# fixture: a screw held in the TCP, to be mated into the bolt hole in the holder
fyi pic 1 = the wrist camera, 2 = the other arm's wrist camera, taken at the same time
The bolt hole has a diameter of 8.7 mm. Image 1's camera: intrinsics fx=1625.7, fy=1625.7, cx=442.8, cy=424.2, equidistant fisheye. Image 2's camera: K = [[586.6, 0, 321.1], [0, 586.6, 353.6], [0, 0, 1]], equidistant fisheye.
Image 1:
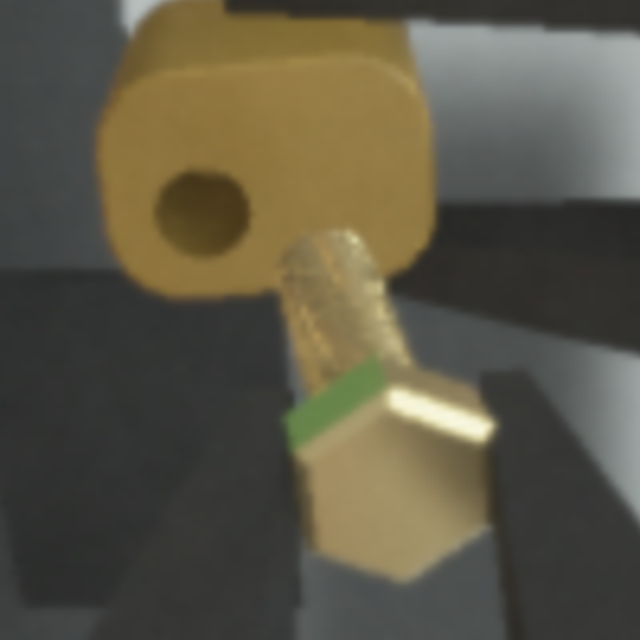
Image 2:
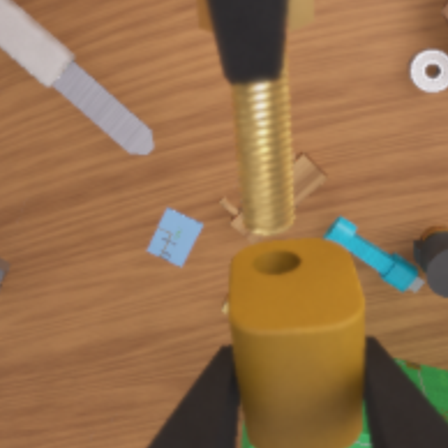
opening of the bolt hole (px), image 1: (202, 214)
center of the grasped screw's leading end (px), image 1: (324, 271)
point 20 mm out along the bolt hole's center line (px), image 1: (190, 310)
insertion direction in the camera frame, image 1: [-0.08, -0.49, 0.87]
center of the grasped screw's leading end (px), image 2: (268, 222)
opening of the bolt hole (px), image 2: (276, 262)
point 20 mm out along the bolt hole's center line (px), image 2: (268, 155)
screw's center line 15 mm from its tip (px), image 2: (262, 130)
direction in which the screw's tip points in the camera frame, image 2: [0.00, 0.71, 0.71]
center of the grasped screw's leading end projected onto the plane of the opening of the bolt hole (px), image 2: (274, 294)
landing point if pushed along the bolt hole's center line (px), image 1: (321, 212)
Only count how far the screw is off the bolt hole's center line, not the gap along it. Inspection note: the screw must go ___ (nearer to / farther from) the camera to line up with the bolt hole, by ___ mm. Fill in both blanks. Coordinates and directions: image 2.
Farther from, 10.6 mm
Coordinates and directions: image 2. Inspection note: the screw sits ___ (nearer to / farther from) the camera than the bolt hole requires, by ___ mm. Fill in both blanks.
Nearer to, 10.6 mm
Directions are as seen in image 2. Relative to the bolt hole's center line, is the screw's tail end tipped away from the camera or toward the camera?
toward
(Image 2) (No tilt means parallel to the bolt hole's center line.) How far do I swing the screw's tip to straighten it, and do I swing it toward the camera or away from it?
6°, toward the camera
